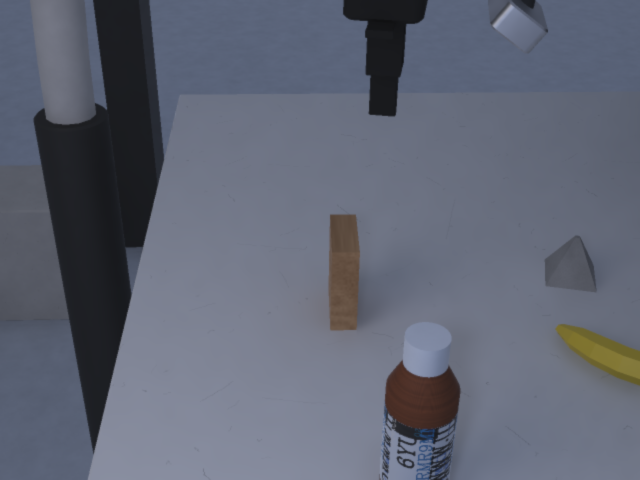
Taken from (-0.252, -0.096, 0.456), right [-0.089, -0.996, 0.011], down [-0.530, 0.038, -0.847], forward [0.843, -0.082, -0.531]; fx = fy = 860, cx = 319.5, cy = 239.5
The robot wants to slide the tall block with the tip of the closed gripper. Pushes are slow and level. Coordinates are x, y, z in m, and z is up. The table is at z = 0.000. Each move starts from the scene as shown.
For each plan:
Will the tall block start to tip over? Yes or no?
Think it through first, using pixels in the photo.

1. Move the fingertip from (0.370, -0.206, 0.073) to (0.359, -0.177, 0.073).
Center of mass: (343, 272)
Path: (378, 229) to (346, 237)
The push is 0.073 m up, and the edge of the base is 0.013 m past the center of mass.
Tipping takes table friction over about 0.2, and most tables have more.
Answer: Yes

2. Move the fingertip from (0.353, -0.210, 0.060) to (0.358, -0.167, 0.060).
Center of mass: (343, 272)
Path: (384, 253) to (334, 251)
The push is 0.060 m up, and the edge of the base is 0.011 m past the center of mass.
Tipping takes table friction over about 0.2, and most tables have more.
Answer: Yes
